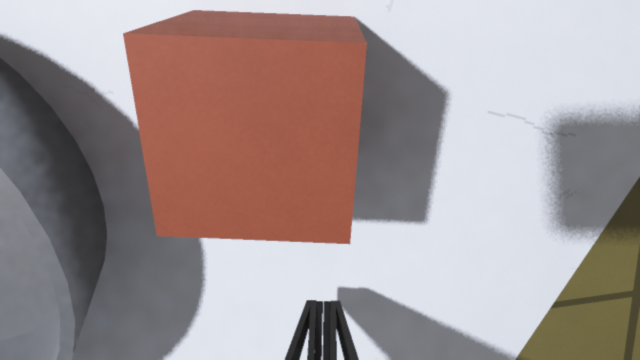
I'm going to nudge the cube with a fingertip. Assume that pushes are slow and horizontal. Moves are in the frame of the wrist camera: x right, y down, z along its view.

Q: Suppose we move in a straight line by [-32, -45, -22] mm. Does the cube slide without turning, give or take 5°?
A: No.

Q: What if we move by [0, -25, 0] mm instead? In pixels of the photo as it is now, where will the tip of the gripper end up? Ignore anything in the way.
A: [323, 223]

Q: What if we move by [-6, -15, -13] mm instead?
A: [302, 266]

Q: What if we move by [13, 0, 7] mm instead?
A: [363, 301]
